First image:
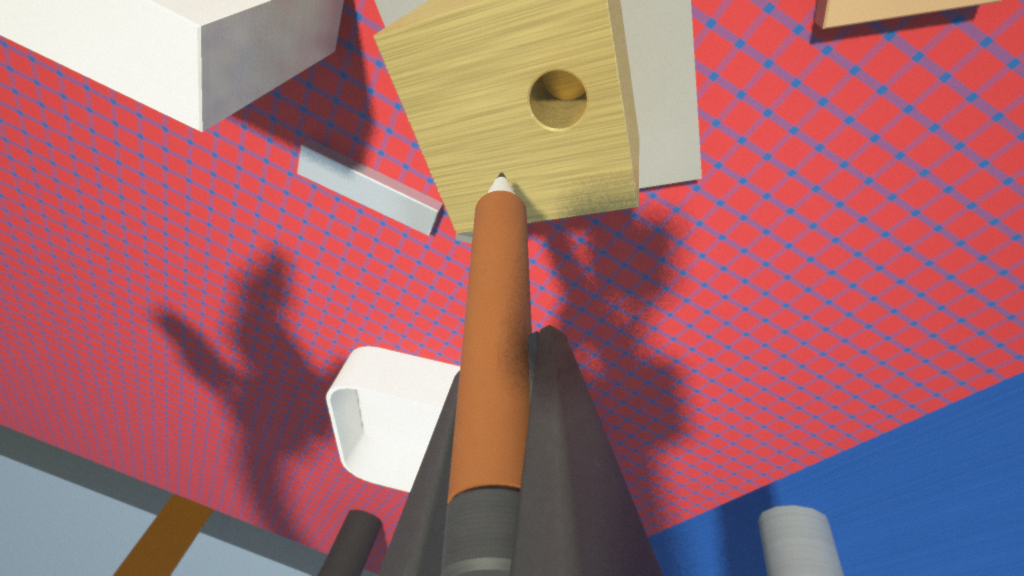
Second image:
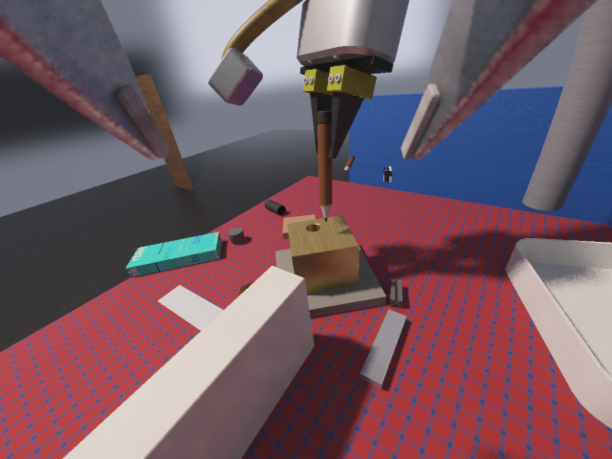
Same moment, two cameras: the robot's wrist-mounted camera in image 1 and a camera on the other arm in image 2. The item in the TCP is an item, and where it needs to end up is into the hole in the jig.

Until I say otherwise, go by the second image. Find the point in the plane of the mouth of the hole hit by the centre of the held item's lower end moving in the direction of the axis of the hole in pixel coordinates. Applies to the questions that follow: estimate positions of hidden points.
(326, 233)

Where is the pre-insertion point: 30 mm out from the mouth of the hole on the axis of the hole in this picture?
(311, 204)

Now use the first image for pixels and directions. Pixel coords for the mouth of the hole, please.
(557, 101)

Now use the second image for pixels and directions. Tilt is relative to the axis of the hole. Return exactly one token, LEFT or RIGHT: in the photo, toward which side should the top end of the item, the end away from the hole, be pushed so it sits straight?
LEFT

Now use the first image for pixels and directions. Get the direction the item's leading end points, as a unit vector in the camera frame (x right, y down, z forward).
[0.00, -0.67, 0.74]

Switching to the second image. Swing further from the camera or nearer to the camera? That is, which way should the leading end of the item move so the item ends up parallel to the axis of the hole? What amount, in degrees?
11.1° further

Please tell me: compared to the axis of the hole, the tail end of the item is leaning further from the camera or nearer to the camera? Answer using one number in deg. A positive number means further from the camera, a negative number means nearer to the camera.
11.1

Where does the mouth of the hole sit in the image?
(313, 227)

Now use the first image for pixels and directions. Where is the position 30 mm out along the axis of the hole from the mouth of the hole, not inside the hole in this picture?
(541, 145)

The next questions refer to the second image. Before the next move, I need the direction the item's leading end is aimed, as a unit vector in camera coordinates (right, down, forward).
[0.04, 0.93, 0.36]

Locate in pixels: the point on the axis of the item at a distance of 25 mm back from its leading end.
(325, 198)

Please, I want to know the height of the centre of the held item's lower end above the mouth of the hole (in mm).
15

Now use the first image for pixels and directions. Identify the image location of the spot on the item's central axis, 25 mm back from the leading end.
(500, 224)

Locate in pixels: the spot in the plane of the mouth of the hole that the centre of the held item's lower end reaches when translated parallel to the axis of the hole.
(512, 151)

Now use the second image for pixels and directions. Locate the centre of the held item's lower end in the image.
(326, 221)

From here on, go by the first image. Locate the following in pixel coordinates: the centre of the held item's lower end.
(501, 174)

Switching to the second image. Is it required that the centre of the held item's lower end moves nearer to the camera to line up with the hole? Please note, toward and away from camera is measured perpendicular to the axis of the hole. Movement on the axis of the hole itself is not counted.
No

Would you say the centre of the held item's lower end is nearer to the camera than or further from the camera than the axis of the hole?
Nearer
